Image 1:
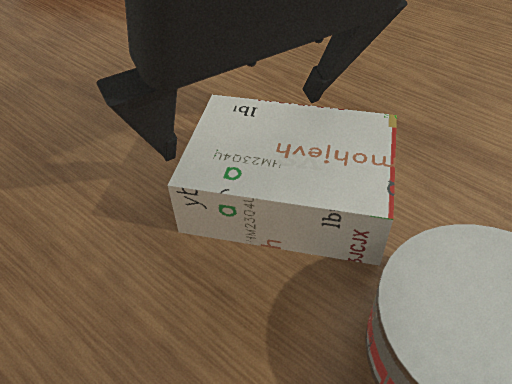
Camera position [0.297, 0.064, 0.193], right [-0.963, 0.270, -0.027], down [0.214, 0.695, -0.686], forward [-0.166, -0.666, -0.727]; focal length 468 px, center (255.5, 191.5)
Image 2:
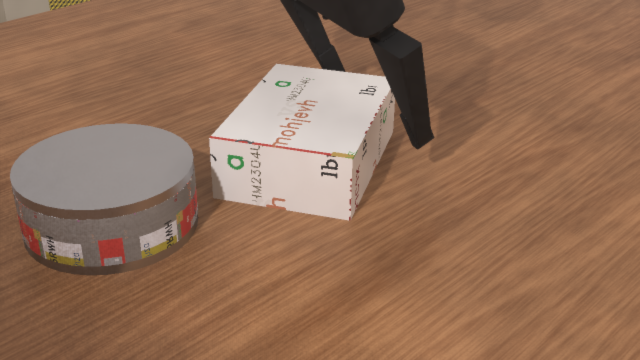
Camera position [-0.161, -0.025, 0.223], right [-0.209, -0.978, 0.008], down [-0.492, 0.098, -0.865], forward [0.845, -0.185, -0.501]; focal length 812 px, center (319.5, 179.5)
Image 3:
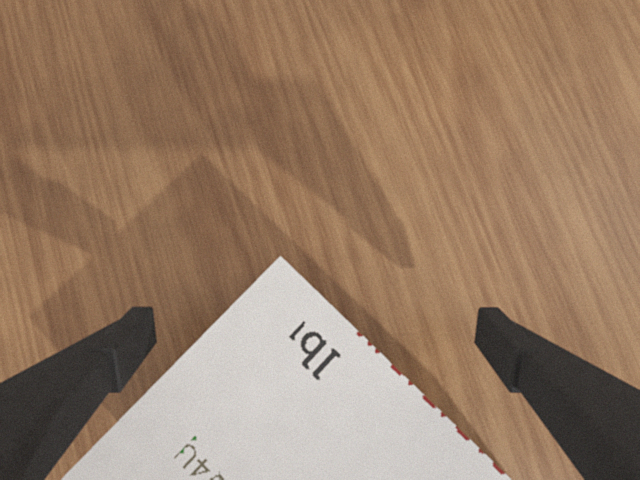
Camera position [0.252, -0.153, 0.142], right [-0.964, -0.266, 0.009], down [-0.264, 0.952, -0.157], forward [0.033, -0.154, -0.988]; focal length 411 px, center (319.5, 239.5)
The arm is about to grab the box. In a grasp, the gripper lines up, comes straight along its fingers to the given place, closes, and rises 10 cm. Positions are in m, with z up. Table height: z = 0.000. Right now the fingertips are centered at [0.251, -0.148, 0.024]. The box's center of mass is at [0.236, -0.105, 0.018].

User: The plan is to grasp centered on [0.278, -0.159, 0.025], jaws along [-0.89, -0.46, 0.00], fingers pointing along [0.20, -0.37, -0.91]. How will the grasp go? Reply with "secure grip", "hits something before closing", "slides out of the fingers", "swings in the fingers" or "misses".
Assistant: slides out of the fingers
